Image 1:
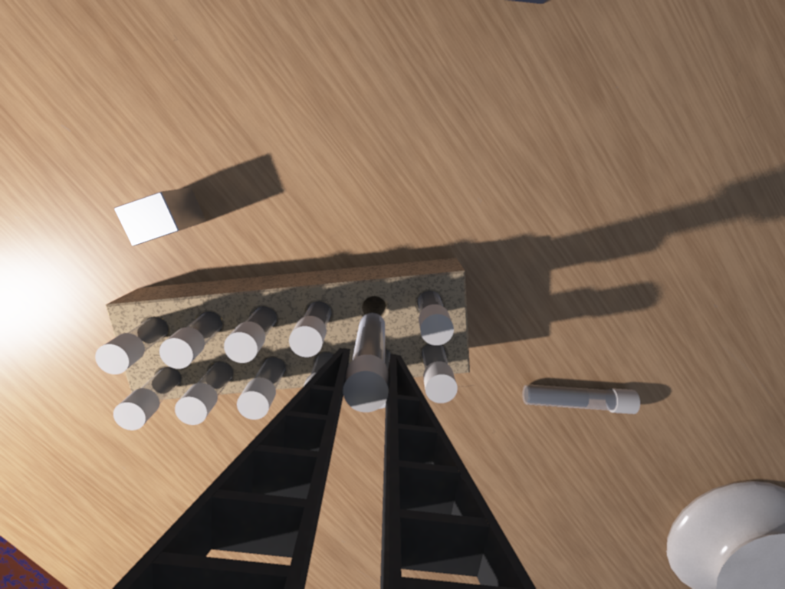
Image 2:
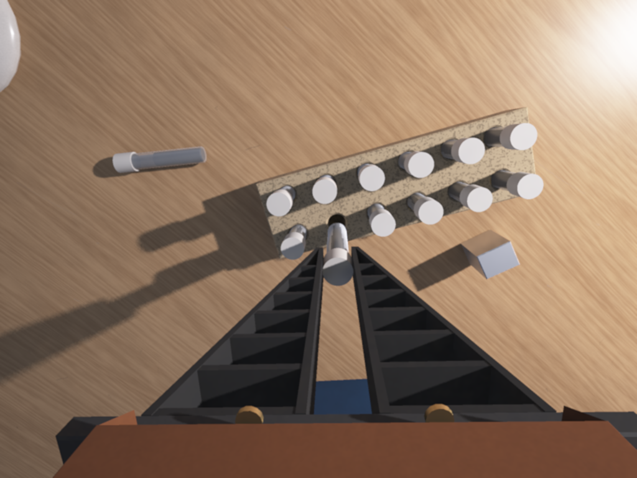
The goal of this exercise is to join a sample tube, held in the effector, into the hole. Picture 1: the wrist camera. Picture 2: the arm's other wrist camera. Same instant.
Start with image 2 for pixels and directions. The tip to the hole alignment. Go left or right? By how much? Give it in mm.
0.0 mm

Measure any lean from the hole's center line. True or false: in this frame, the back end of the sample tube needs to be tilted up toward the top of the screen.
True

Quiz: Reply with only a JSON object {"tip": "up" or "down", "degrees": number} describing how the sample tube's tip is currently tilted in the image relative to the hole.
{"tip": "up", "degrees": 2}

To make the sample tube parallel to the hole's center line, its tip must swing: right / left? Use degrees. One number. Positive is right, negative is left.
0

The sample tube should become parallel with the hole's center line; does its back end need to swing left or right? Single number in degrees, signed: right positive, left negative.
0
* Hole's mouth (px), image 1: (374, 308)
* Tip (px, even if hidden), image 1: (372, 324)
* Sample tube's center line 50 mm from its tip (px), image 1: (368, 369)
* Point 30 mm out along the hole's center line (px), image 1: (371, 329)
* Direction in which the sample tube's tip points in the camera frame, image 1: [-0.01, -0.25, 0.97]
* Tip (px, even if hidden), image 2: (337, 231)
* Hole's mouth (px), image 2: (336, 223)
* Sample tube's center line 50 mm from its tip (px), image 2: (337, 258)
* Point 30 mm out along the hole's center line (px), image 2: (337, 233)
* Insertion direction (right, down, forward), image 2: [0.04, -0.27, 0.96]
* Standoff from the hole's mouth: 24.0 mm
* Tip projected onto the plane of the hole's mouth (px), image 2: (336, 223)
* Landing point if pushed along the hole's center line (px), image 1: (374, 308)
